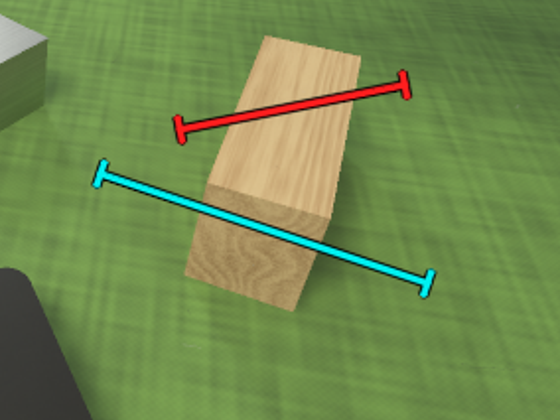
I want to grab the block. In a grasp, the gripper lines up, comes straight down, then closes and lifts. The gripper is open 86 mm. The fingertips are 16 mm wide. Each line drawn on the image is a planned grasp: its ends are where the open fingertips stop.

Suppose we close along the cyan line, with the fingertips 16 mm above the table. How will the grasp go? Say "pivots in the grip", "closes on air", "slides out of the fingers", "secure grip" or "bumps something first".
secure grip
